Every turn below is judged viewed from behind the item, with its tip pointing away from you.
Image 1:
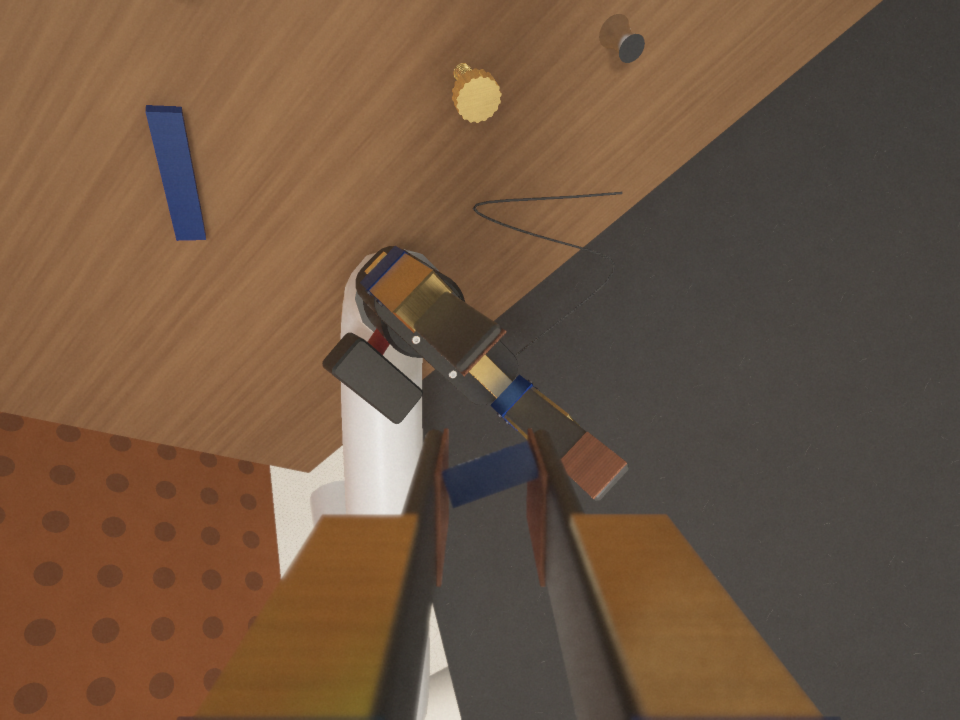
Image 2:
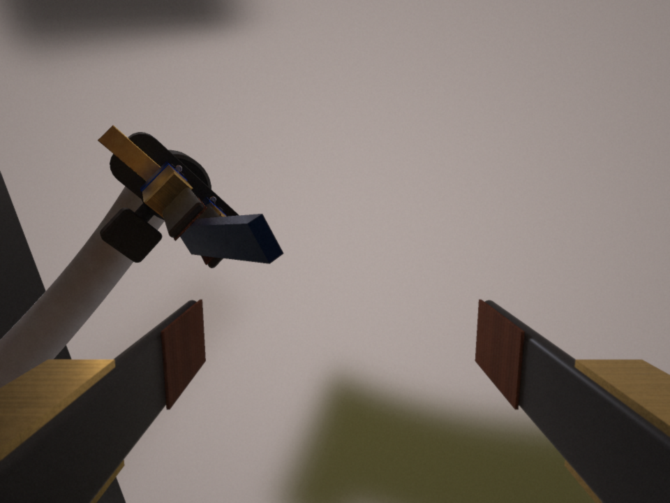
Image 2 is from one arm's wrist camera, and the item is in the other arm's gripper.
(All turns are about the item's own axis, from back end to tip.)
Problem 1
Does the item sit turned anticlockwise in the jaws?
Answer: yes
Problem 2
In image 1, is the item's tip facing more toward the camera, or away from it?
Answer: away
